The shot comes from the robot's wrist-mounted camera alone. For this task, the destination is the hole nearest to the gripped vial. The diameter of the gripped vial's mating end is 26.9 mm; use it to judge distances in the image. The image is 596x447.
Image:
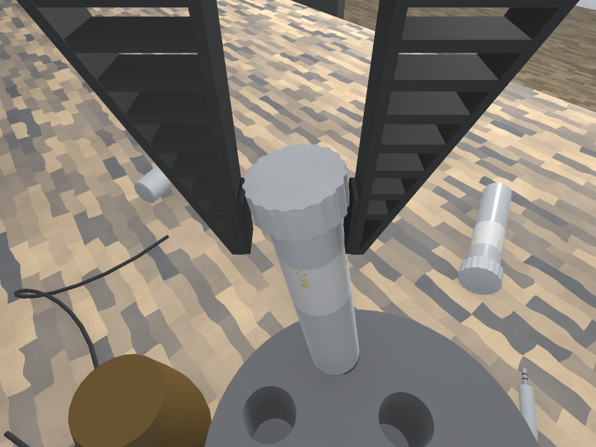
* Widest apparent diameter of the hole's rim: 49 px
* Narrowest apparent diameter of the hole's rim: 45 px
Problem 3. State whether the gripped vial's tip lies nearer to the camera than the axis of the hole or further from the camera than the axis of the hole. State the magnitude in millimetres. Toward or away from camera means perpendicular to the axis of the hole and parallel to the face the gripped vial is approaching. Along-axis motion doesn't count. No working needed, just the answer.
Nearer, 4.6 mm
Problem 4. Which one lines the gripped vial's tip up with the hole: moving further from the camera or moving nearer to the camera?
Further
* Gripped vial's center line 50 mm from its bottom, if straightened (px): (343, 303)
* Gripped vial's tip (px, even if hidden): (335, 351)
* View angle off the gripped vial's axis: 25°
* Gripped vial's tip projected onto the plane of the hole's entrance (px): (333, 358)
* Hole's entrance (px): (335, 351)
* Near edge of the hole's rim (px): (331, 375)
